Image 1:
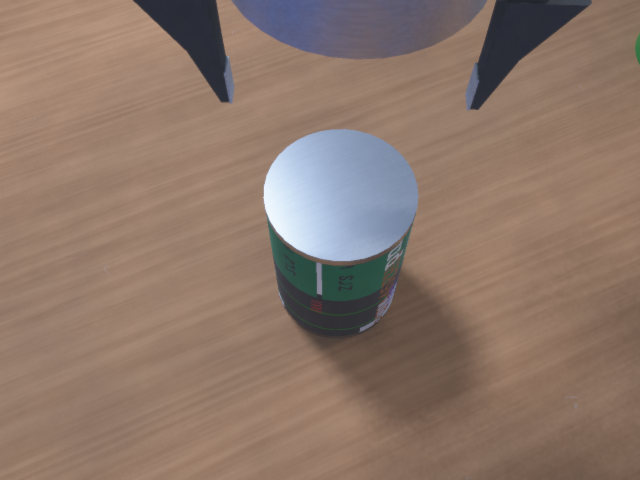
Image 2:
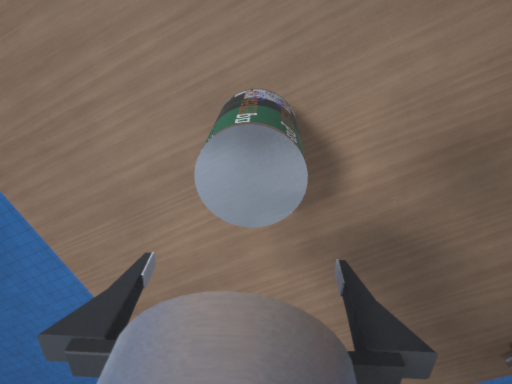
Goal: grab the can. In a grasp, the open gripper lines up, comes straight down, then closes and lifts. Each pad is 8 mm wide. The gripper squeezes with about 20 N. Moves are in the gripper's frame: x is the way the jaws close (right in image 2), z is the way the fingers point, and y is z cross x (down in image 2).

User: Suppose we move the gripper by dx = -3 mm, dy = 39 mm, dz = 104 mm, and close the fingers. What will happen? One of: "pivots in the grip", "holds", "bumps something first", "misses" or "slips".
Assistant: misses

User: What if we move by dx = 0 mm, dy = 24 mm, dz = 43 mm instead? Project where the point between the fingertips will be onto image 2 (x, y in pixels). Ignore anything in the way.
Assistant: (249, 248)

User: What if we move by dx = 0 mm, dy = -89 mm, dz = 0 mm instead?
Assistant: (245, 61)

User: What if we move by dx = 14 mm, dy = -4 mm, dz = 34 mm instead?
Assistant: (274, 217)

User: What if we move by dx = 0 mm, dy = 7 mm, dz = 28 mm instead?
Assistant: (248, 239)

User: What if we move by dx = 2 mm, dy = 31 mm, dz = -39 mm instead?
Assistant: (242, 382)

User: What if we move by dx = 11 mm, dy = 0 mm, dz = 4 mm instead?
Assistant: (267, 257)

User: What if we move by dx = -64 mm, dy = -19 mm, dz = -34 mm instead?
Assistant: (64, 273)

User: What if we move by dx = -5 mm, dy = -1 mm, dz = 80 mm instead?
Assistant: (244, 185)
